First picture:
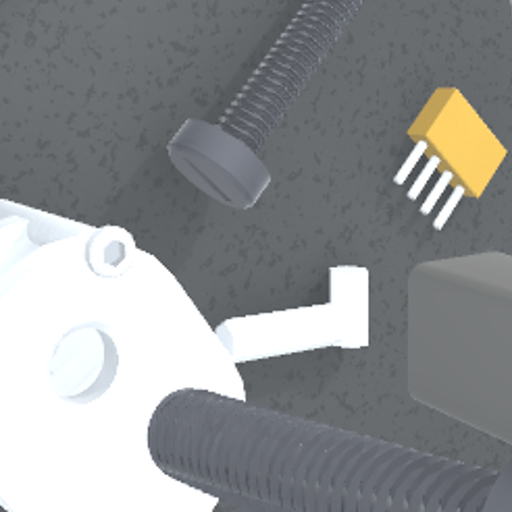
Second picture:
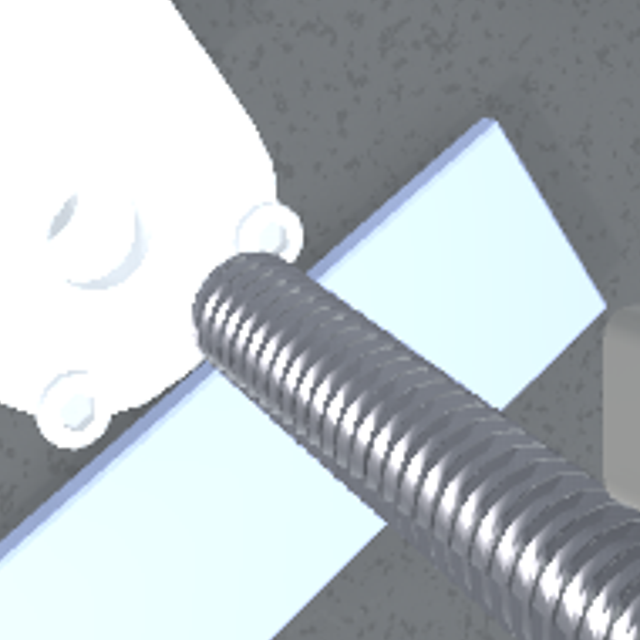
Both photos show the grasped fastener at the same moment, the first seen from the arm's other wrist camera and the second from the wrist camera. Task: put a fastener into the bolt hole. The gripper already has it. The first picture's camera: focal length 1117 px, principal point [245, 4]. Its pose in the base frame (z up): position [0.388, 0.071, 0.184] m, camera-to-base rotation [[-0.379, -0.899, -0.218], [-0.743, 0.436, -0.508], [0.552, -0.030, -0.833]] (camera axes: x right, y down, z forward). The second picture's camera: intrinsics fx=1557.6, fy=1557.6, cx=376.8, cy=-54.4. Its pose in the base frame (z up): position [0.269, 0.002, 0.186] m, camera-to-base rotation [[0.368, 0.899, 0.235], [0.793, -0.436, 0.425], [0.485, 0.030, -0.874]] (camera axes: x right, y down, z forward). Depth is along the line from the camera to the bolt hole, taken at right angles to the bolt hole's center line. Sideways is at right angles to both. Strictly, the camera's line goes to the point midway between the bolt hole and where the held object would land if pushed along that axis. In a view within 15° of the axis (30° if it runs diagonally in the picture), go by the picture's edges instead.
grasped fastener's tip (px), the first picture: [184, 432]
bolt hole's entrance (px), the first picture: [88, 368]
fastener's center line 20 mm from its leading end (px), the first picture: [279, 465]
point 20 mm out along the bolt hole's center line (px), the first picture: [161, 409]
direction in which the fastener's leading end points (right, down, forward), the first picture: [-0.51, 0.16, 0.85]
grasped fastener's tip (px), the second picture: [243, 308]
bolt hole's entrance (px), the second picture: [104, 240]
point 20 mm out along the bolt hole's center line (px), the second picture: [184, 287]
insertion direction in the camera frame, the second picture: [-0.48, -0.03, 0.87]
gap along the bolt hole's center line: 28.3 mm
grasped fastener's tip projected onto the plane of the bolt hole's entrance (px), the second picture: [121, 238]
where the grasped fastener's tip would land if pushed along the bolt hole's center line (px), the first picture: [76, 370]

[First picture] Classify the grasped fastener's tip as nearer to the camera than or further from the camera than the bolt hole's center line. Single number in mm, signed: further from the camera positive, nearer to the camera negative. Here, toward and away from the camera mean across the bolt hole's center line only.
-1.4

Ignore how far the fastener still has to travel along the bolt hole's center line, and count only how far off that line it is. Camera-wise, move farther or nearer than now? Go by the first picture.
Farther

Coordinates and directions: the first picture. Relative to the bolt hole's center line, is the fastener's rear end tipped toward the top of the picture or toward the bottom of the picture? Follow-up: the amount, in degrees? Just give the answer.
5° up

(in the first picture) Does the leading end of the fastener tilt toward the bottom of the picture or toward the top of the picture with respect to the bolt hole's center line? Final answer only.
down

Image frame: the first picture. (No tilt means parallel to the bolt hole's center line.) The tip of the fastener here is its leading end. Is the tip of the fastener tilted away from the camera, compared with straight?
Yes

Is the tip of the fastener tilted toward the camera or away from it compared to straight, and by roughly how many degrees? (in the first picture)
Away from the camera, 6°

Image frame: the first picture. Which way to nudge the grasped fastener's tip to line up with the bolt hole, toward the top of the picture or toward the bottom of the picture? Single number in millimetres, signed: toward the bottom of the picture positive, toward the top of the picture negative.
-1.0

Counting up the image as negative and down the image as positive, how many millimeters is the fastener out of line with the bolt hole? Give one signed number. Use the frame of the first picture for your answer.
+1.0 mm
